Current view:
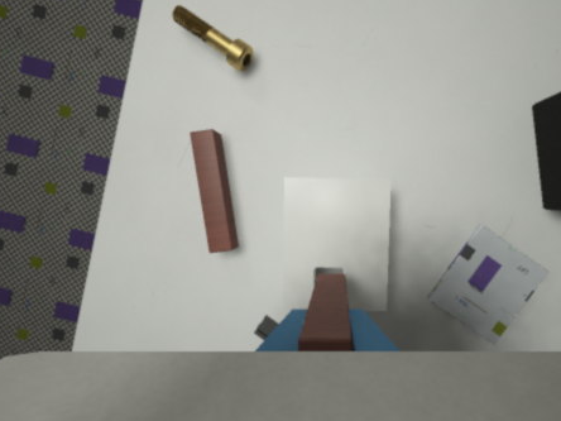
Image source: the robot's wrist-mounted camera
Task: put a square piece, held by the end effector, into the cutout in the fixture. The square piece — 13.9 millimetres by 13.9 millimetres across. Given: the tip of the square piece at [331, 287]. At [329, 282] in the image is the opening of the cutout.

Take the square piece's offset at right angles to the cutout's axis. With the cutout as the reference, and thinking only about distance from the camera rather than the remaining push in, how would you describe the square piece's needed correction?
Further from the camera

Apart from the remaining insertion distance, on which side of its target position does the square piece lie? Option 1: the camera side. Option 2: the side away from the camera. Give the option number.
1

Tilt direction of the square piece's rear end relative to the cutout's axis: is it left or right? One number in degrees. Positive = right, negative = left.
-2

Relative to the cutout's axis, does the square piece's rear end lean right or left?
Left
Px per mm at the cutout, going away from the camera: 1.8
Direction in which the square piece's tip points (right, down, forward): [0.04, -0.05, 1.00]
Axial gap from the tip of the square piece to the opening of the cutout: 11.9 mm
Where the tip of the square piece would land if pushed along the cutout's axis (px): [331, 280]
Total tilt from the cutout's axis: 2°
